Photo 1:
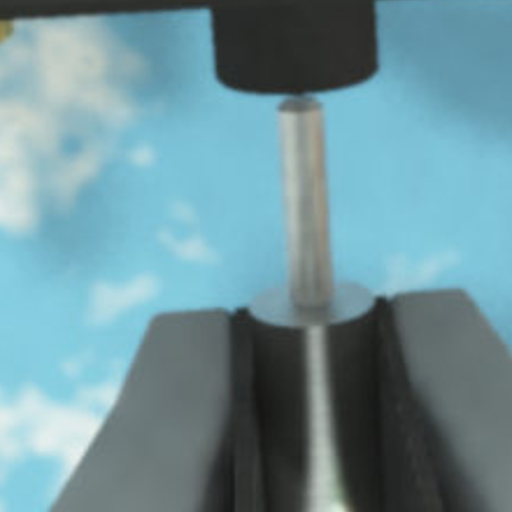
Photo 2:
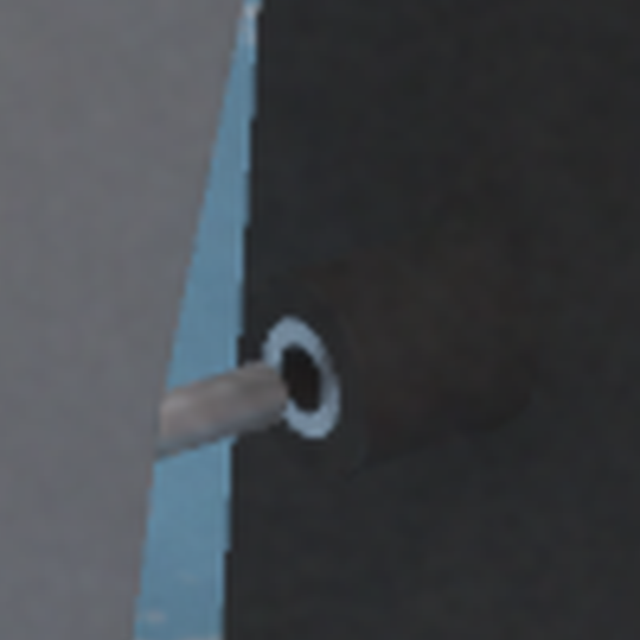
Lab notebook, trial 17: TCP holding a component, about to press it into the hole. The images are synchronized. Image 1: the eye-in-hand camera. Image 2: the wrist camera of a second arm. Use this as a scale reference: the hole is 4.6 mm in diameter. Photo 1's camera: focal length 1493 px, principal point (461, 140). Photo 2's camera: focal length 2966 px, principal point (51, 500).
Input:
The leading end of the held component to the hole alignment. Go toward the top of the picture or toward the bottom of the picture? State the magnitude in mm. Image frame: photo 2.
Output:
0.2 mm up
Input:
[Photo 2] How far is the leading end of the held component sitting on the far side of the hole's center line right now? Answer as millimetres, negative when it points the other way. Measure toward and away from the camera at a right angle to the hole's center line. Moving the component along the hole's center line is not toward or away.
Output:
0.1
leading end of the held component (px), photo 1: (299, 99)
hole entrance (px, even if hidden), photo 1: (297, 76)
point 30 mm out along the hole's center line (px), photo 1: (318, 408)
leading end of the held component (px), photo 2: (275, 389)
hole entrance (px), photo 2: (302, 378)
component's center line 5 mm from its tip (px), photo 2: (208, 410)
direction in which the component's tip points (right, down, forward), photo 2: [0.85, -0.28, 0.45]
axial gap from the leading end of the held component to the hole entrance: 2.0 mm
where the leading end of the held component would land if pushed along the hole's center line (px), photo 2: (302, 381)
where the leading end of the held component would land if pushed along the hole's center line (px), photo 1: (297, 76)
